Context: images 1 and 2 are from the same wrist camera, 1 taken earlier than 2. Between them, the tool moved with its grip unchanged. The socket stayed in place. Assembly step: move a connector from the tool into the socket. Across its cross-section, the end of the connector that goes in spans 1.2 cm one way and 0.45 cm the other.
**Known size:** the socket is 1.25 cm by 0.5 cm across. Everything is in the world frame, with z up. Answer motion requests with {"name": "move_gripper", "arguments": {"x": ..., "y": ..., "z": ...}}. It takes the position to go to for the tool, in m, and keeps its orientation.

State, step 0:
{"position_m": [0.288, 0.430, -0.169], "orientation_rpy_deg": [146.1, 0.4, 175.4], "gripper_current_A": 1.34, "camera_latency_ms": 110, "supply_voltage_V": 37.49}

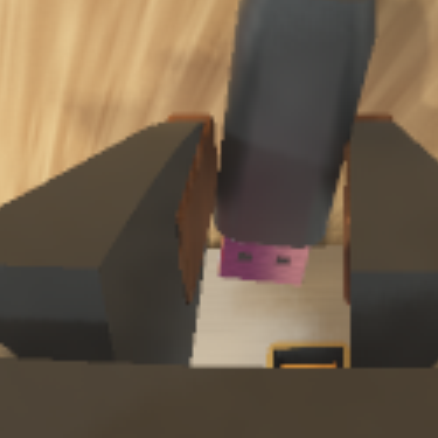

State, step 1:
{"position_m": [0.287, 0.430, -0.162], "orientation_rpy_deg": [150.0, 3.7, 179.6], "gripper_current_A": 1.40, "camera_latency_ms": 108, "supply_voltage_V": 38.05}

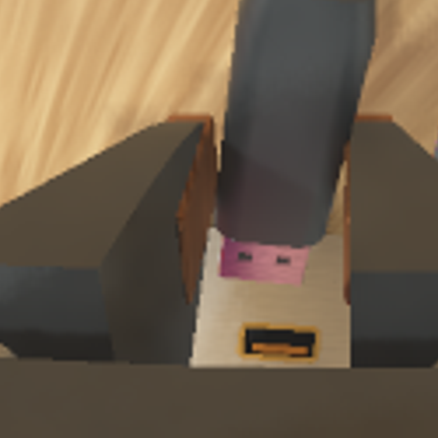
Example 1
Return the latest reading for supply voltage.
38.05 V
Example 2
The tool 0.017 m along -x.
{"name": "move_gripper", "arguments": {"x": 0.270, "y": 0.430, "z": -0.162}}
